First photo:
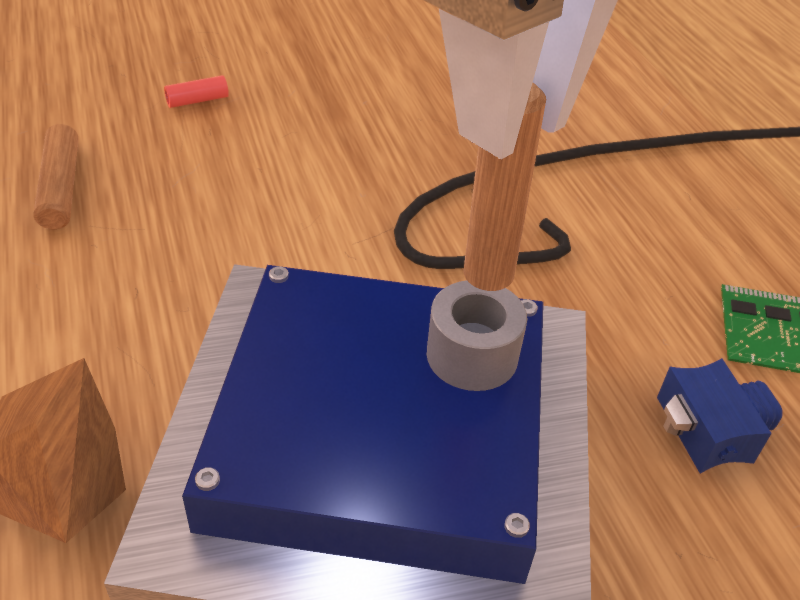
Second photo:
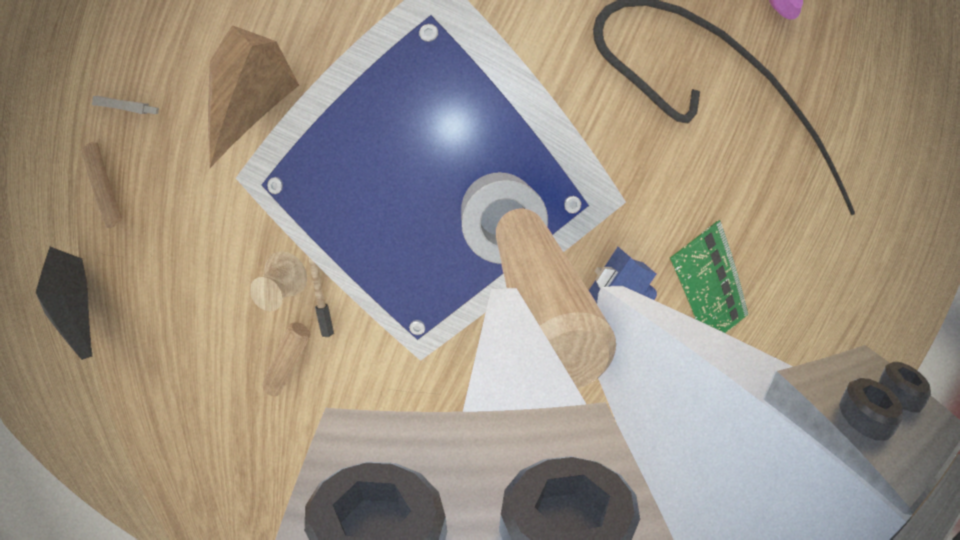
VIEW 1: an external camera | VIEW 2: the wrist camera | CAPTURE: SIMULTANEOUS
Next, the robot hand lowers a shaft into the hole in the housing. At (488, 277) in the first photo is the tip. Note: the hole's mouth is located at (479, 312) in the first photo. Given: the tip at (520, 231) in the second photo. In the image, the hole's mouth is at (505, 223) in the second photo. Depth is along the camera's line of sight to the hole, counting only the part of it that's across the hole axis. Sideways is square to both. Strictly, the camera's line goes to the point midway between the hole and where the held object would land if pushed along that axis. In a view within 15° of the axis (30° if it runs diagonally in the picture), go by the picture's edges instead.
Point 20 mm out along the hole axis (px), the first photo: (487, 263)
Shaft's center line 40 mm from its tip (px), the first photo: (504, 168)
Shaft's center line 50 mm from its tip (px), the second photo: (554, 316)
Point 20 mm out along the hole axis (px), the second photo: (514, 242)
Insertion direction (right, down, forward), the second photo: [-0.06, -0.39, 0.92]
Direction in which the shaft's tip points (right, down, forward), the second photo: [-0.02, -0.40, 0.92]
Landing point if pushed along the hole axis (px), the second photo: (514, 220)
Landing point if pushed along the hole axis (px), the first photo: (483, 306)

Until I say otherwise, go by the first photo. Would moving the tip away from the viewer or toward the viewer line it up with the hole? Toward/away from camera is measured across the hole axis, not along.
Toward

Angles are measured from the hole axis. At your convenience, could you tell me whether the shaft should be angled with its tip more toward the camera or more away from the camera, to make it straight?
Toward

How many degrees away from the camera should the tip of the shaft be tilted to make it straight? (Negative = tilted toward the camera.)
-2.0°

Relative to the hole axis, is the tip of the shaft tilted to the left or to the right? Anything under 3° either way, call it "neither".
neither

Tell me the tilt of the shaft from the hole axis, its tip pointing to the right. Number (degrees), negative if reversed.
+0.8
